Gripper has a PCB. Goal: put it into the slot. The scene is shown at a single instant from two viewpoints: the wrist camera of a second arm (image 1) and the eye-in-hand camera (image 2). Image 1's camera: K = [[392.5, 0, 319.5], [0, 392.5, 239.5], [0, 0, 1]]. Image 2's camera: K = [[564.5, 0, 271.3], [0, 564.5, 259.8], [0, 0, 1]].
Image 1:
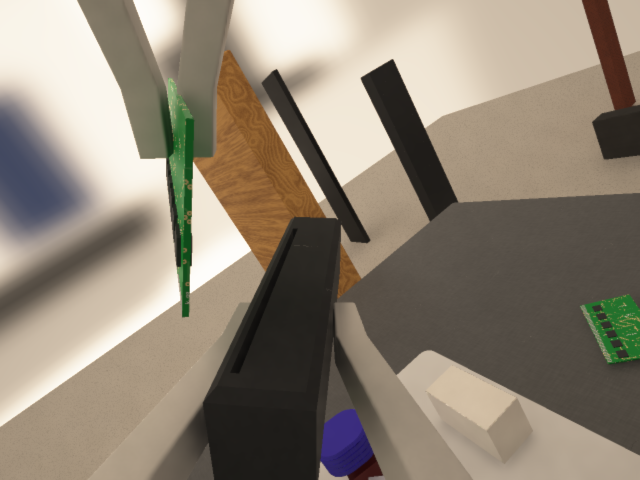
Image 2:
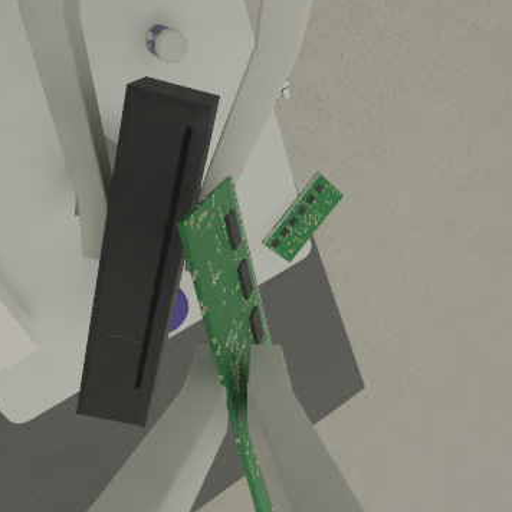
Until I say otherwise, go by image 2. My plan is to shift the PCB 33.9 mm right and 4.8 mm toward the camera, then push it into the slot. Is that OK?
Not yet. That move goes the wrong way. Tilt the PCB's tail end 9° right, pivoting on its leading end. Twist it 27° clockwise, as seen from its tail end. Shift the PCB 33.9 mm left and 4.8 mm toward the camera. Then guide it straight in.
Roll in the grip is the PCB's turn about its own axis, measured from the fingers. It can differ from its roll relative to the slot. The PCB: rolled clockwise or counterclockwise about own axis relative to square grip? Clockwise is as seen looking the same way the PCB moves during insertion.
Counterclockwise
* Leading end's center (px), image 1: (175, 238)
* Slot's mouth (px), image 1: (274, 277)
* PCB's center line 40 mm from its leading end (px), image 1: (176, 115)
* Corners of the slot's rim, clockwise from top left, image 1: (292, 229), (297, 230), (241, 368), (232, 367)
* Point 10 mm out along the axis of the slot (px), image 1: (273, 250)
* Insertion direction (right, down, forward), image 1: [0.00, 0.92, 0.39]
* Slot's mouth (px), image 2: (160, 269)
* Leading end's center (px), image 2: (264, 321)
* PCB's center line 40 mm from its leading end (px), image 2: (237, 396)
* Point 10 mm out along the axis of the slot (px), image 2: (154, 283)
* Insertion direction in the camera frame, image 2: [-0.01, -0.38, 0.92]
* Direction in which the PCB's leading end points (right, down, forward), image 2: [0.14, -0.34, 0.93]
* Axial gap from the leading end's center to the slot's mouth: 11.0 mm
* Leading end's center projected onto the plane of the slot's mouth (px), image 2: (264, 304)
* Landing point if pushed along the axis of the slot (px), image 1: (180, 267)
